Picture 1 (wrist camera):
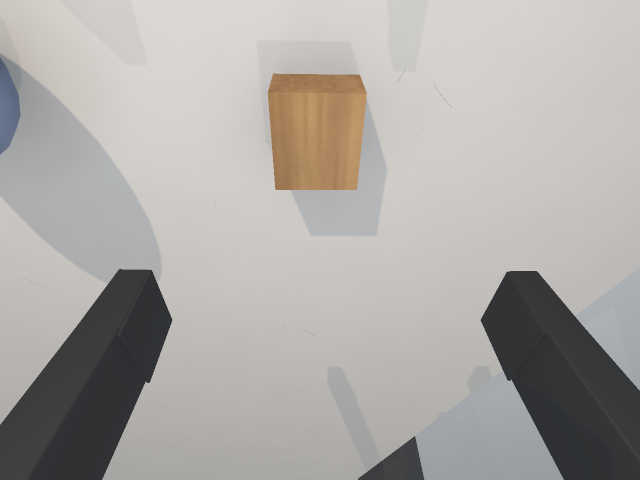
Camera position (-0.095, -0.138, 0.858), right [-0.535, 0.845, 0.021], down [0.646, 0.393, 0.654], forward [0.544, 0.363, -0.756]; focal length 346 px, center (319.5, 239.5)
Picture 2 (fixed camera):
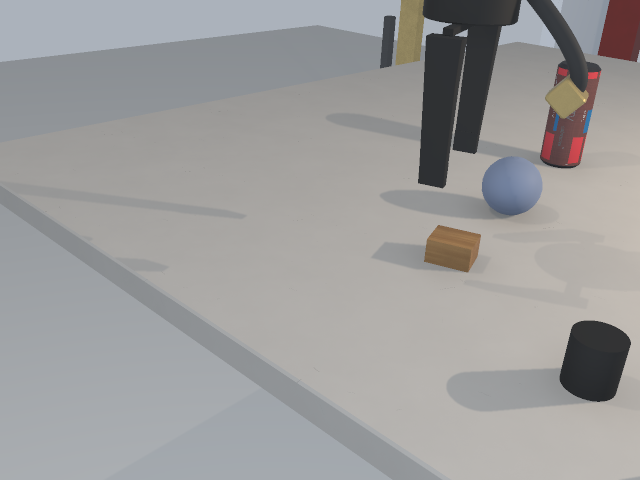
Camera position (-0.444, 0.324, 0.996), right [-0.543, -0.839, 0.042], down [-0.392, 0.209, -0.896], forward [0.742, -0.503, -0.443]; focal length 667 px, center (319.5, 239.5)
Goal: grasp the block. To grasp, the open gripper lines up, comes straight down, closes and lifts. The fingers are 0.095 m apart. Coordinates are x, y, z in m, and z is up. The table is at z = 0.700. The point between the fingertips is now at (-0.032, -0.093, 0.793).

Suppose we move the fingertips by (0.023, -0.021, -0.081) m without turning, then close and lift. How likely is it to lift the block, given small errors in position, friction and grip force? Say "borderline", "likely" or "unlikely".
borderline

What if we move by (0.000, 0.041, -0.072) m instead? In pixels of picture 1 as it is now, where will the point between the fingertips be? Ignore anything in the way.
(394, 210)

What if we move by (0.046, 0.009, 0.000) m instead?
(282, 374)

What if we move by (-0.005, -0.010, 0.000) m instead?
(311, 274)

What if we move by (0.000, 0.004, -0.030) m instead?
(337, 235)
